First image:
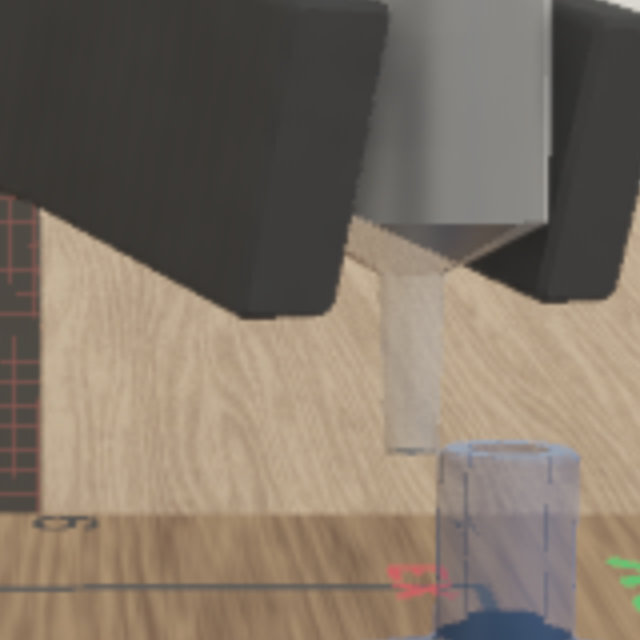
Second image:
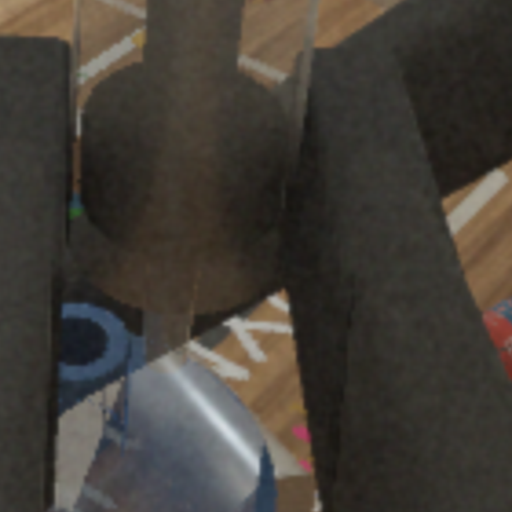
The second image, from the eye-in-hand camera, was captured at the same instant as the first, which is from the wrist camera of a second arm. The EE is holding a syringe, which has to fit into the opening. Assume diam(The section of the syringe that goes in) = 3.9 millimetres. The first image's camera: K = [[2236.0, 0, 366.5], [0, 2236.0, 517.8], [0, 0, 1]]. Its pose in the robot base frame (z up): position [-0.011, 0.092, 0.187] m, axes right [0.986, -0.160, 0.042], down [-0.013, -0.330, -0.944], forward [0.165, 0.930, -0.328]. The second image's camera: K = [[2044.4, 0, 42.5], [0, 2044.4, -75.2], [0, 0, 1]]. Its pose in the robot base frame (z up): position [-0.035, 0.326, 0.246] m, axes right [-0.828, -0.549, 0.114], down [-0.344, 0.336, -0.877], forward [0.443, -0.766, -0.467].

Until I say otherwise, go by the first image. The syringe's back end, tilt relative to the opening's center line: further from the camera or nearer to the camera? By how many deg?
further, 1°

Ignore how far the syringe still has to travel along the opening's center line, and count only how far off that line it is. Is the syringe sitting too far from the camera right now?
No

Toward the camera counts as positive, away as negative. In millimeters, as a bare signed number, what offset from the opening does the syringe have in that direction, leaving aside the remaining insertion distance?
3.6

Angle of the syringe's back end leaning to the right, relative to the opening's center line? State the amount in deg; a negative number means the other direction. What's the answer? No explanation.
-1

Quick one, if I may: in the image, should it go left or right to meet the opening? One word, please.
right

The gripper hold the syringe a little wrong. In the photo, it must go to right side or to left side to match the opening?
Right side

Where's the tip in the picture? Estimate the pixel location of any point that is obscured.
(411, 451)

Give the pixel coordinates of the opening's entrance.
(508, 448)

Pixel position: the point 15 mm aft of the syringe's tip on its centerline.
(411, 192)

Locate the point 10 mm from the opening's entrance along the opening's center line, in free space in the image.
(513, 281)

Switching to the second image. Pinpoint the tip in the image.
(165, 357)

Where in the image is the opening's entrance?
(76, 341)

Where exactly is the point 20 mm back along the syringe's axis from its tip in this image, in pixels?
(181, 162)

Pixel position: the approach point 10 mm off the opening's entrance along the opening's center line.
(80, 245)

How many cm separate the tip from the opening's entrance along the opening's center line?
0.02 cm

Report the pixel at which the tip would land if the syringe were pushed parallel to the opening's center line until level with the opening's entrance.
(164, 359)

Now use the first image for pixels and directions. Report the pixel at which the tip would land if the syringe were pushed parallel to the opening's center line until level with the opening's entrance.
(411, 454)
